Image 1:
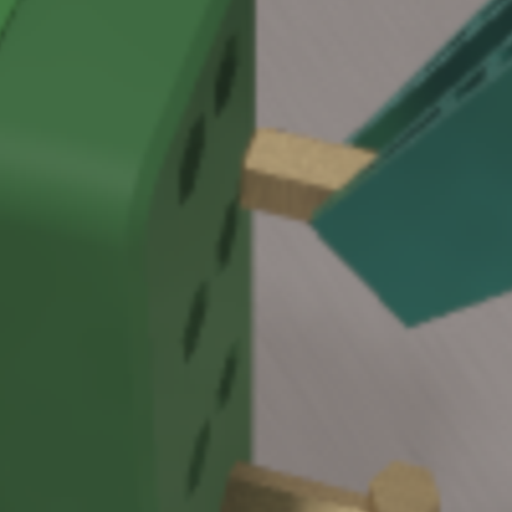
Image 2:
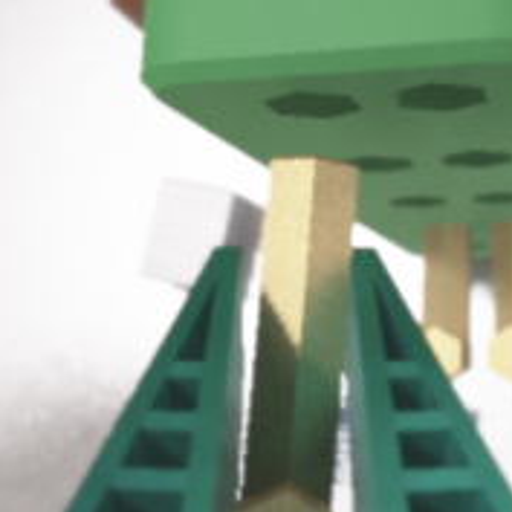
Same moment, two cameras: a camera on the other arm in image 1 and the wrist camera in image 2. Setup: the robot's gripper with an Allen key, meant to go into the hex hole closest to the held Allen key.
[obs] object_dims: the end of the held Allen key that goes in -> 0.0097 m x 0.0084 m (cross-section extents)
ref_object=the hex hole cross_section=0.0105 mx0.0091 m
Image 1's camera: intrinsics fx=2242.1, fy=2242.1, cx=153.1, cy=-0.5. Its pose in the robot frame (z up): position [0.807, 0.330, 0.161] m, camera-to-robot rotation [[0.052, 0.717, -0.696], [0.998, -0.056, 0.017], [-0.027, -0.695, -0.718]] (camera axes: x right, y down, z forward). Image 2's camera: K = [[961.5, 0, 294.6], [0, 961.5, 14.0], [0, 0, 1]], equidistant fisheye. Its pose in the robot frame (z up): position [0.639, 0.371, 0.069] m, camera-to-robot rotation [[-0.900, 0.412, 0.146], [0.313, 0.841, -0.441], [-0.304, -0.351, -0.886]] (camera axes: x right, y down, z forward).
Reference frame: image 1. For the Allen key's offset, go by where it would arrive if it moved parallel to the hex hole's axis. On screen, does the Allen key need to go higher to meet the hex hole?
No
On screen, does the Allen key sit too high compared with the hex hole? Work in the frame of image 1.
Yes
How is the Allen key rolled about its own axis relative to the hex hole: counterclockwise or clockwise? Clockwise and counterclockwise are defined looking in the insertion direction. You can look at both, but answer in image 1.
clockwise
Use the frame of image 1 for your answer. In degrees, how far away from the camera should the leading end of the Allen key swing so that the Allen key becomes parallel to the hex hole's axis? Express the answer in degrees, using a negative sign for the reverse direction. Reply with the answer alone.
-3
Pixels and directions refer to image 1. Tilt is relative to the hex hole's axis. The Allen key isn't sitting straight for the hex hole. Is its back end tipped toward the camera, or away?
Toward
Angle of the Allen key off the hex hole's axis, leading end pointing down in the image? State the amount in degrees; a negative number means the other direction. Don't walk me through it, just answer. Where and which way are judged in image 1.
0
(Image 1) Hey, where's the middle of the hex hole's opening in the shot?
(191, 160)
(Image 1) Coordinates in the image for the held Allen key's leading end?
(250, 165)
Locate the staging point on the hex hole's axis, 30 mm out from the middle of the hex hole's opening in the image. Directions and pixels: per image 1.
(472, 225)
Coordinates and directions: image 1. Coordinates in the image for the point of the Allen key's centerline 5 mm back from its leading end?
(295, 176)
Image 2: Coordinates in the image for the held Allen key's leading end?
(314, 164)
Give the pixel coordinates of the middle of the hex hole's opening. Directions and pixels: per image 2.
(312, 105)
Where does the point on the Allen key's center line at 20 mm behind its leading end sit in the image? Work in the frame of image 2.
(297, 368)
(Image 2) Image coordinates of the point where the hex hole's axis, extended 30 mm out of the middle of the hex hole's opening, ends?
(304, 407)
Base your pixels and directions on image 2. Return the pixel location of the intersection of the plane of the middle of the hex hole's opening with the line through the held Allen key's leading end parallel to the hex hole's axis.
(315, 103)
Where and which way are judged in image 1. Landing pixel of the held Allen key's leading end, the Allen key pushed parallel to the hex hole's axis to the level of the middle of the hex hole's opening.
(192, 152)
